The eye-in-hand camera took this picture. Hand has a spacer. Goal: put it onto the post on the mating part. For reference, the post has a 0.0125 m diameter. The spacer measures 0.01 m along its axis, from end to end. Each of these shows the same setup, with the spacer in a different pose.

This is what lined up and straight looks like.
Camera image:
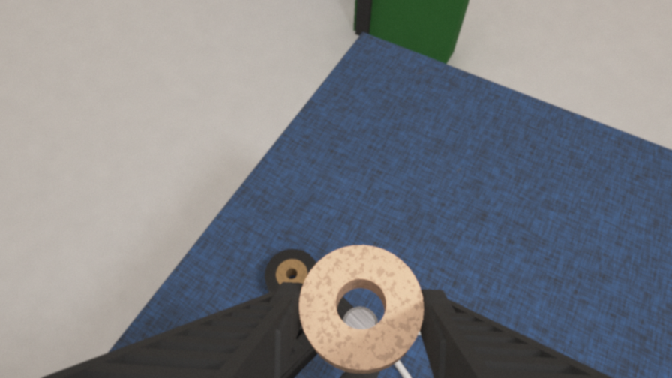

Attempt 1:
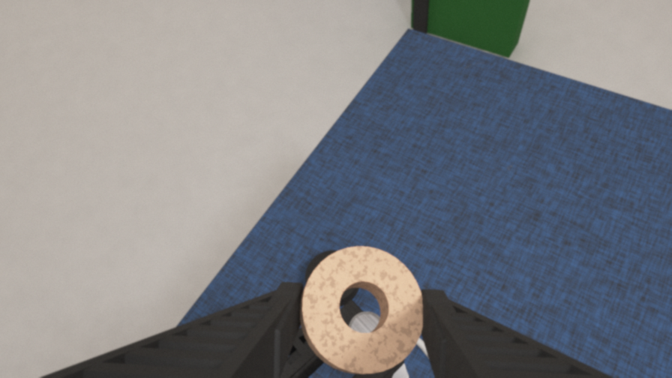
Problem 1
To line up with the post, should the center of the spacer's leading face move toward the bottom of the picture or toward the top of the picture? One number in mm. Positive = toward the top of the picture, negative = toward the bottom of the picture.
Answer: -3

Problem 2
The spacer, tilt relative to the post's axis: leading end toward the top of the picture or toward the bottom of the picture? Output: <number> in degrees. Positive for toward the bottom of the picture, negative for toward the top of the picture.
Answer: -6

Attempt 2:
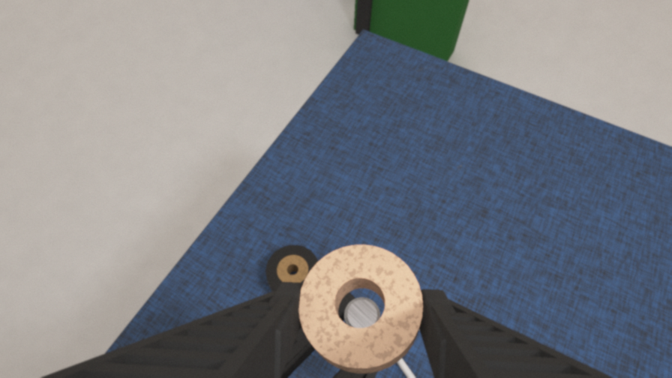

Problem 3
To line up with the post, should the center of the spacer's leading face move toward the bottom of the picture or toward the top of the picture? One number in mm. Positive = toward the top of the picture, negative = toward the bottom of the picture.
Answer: 3

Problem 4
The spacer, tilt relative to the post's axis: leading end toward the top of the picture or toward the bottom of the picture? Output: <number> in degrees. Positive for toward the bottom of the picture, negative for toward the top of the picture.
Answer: 2

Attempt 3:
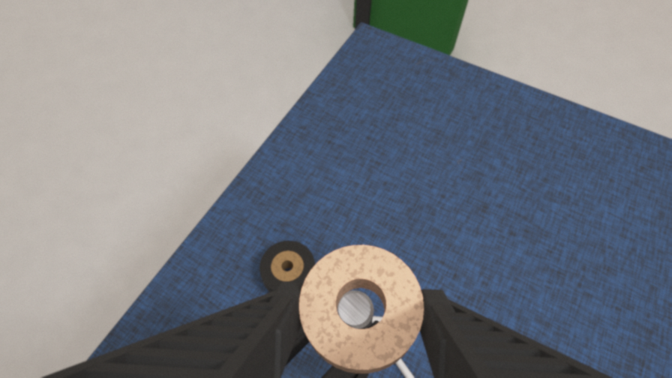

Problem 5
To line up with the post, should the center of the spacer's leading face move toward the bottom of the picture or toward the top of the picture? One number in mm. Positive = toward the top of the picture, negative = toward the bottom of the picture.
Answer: 2

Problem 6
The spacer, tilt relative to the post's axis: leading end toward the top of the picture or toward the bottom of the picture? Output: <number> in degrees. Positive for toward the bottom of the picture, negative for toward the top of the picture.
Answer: 0

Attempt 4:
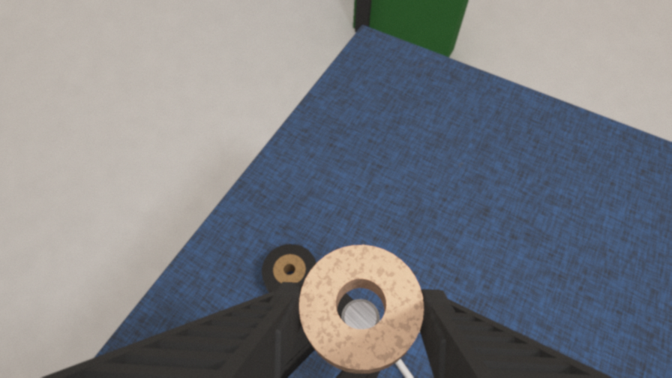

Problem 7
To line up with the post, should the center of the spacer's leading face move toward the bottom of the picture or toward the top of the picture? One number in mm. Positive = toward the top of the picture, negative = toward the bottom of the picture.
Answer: 0

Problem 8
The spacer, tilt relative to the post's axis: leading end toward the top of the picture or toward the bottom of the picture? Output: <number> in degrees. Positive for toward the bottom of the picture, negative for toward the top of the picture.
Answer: 0

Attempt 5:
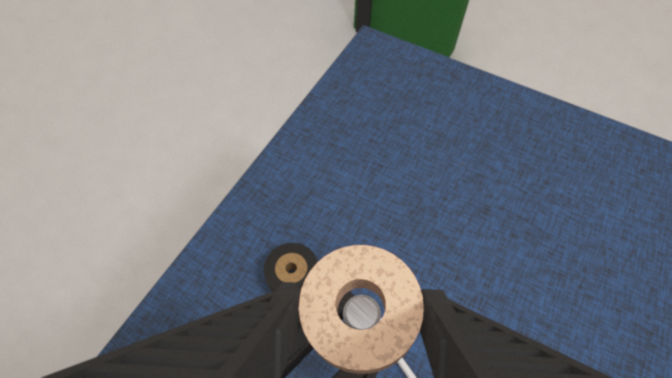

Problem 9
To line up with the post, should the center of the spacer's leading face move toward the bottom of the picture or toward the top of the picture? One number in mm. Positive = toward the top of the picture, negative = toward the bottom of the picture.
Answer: 2

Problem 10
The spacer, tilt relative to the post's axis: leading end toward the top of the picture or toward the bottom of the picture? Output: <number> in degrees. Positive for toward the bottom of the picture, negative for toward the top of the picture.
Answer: -1

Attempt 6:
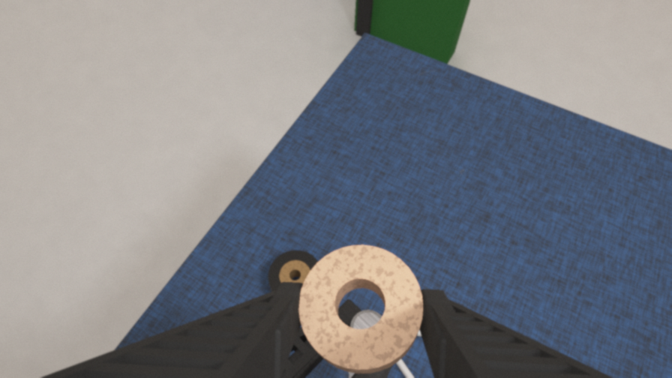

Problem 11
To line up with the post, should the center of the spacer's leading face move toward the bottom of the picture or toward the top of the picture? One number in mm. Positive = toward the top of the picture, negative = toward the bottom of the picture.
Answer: -1

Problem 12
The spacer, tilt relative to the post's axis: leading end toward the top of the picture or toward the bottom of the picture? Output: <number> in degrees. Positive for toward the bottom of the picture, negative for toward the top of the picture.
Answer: 0

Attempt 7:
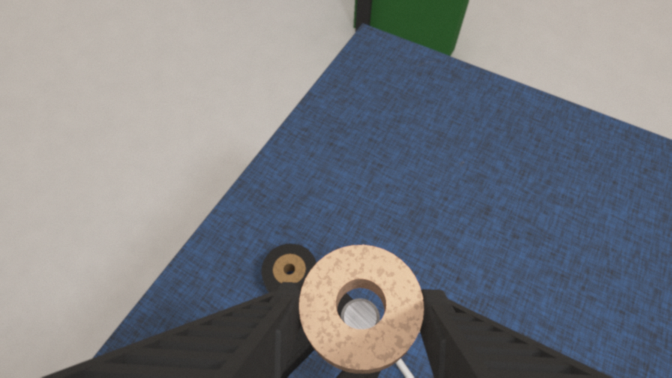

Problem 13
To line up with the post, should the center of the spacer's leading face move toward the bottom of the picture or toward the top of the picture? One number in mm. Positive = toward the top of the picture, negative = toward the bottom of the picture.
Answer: -1

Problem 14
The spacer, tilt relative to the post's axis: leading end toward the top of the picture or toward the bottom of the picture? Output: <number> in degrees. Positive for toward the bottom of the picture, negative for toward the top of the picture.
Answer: 0
